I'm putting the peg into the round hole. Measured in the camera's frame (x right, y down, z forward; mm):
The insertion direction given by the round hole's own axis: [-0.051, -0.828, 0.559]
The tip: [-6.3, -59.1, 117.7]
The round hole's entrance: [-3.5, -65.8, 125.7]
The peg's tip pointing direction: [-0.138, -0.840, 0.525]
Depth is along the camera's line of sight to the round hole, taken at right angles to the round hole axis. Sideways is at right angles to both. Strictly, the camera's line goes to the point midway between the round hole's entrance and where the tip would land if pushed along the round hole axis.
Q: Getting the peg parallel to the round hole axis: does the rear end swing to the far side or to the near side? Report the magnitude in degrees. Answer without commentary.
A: 2° to the near side
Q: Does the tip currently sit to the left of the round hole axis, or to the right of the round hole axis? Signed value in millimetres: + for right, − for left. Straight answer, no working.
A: -3.3
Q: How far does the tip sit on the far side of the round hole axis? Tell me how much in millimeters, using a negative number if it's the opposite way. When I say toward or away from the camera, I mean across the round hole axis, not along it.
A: -3.0
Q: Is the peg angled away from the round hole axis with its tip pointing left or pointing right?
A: Left
